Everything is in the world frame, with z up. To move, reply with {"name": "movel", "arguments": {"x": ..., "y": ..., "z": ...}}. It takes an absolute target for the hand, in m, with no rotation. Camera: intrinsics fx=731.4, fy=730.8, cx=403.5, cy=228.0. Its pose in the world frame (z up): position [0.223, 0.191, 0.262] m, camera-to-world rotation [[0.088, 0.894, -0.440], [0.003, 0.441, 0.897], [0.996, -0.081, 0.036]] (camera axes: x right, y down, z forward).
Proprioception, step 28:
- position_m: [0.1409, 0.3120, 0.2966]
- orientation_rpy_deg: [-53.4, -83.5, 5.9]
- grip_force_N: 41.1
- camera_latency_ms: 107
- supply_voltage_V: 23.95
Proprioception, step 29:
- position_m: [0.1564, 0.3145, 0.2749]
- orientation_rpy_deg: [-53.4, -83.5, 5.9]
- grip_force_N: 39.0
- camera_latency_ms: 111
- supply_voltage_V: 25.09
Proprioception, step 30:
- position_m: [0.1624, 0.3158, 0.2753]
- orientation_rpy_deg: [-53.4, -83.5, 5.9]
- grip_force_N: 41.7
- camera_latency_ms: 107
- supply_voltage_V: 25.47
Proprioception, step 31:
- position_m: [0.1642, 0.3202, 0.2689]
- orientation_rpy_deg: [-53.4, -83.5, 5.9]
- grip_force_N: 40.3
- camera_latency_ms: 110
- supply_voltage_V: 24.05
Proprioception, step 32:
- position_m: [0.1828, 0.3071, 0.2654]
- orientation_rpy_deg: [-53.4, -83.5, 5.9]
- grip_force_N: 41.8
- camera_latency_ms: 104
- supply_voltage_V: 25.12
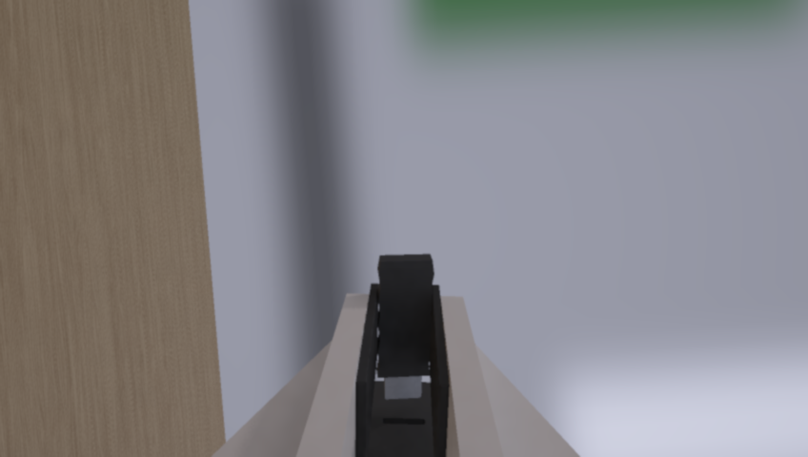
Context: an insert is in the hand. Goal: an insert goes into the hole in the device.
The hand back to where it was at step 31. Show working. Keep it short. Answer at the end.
Now at [0.1828, 0.3071, 0.2654]
Move by [-0.0186, 0.0131, 0.0035]
x: 0.1828 - 0.0186 = 0.1642
y: 0.3071 + 0.0131 = 0.3202
z: 0.2654 + 0.0035 = 0.2689
=> {"name": "movel", "arguments": {"x": 0.1642, "y": 0.3202, "z": 0.2689}}

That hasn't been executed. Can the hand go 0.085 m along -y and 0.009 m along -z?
{"name": "movel", "arguments": {"x": 0.1828, "y": 0.2221, "z": 0.2564}}

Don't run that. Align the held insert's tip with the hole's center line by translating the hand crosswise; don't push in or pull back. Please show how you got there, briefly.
Now at [0.1828, 0.3071, 0.2654]
Move by [0.0025, -0.0027, 0.0001]
x: 0.1828 + 0.0025 = 0.1853
y: 0.3071 - 0.0027 = 0.3044
z: 0.2654 + 0.0001 = 0.2655
=> {"name": "movel", "arguments": {"x": 0.1853, "y": 0.3044, "z": 0.2655}}
